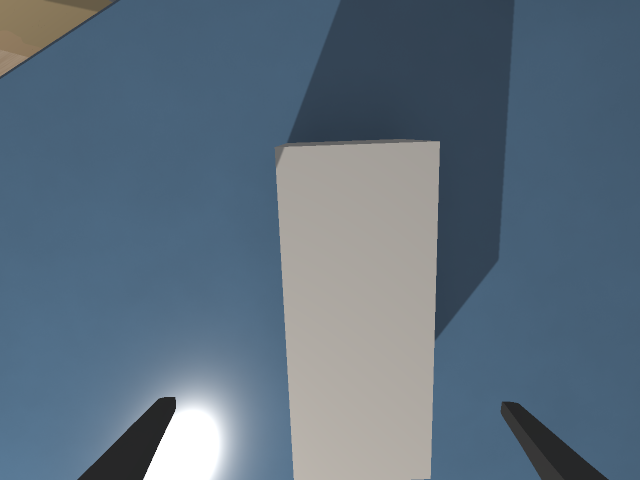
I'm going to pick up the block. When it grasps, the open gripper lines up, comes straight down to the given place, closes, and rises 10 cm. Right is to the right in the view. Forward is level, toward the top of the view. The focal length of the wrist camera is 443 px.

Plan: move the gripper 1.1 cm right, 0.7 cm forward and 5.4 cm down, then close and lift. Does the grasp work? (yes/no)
yes

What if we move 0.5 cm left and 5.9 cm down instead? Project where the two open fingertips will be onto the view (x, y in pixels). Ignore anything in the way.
(205, 325) and (437, 329)

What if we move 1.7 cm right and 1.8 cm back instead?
(231, 450) and (546, 453)
